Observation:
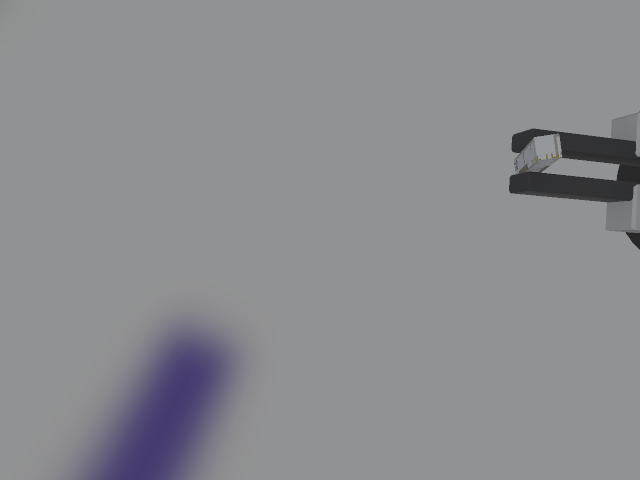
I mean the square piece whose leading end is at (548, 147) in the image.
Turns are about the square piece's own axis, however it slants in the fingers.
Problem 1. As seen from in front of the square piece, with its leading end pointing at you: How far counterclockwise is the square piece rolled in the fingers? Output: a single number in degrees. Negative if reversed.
10
